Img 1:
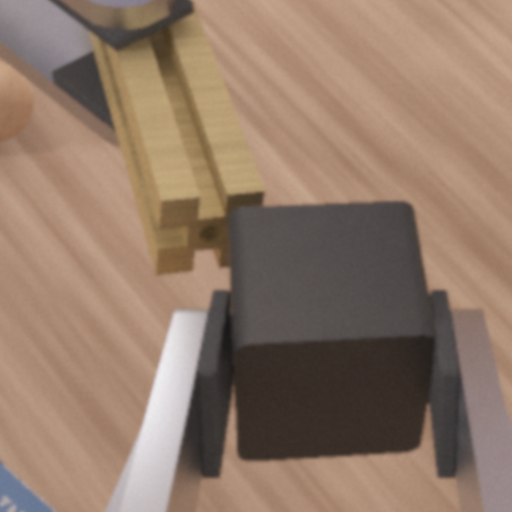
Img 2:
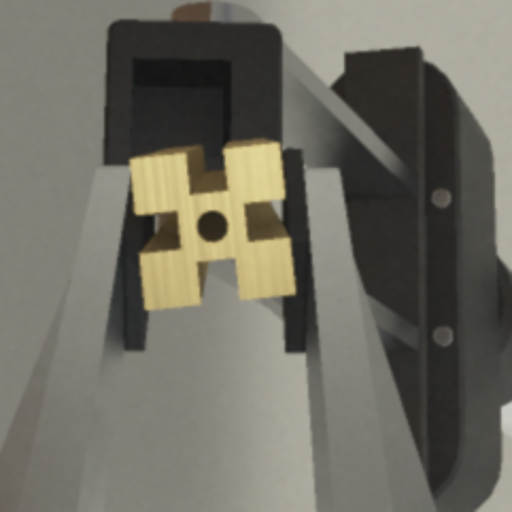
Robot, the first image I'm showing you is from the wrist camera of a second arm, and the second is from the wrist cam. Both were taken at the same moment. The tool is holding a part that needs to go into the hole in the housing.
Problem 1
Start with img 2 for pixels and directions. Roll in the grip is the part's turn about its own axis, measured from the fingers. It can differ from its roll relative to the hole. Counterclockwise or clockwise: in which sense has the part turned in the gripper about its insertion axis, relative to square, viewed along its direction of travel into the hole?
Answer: Counterclockwise

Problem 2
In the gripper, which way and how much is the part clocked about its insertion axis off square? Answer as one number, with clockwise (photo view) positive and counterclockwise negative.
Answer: -7°

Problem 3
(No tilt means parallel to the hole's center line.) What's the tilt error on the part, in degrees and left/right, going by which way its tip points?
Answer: 4° right

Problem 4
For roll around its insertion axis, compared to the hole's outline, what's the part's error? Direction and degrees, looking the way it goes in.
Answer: Counterclockwise 7°

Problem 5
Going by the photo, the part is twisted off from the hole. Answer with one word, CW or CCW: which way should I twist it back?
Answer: CW

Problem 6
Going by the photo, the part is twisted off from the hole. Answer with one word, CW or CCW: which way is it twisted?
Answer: CCW

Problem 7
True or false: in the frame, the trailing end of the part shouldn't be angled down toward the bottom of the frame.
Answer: True

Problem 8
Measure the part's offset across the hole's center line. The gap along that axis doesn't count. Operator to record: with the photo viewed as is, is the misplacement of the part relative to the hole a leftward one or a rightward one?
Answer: Rightward

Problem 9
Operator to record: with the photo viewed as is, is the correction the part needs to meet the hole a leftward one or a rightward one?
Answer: Leftward

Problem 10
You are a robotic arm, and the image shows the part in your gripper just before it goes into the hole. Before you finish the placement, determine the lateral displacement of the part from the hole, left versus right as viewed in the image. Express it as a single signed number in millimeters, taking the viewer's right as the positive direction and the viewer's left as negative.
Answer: +6.1 mm

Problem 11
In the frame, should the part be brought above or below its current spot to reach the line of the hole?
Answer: Above
